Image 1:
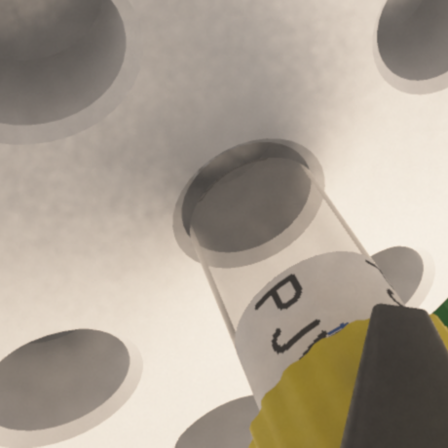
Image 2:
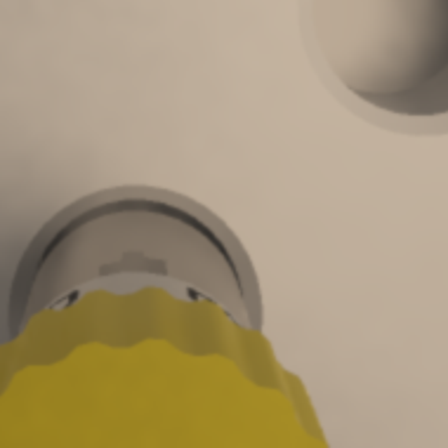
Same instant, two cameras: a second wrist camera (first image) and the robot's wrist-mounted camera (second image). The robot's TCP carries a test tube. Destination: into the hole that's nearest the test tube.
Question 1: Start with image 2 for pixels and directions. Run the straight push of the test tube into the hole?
Yes. It's lined up and straight, so guide it straight in.
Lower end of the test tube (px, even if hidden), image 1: [255, 210]
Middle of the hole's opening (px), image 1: [252, 205]
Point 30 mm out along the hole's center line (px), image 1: [321, 331]
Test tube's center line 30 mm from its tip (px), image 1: [325, 338]
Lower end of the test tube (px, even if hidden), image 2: [135, 317]
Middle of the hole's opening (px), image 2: [135, 313]
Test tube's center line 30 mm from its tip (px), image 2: [135, 430]
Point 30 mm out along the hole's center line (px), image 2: [135, 423]
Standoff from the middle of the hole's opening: 1.4 mm
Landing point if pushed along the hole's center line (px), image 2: [135, 313]
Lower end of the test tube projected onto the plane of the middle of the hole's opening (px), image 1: [252, 205]
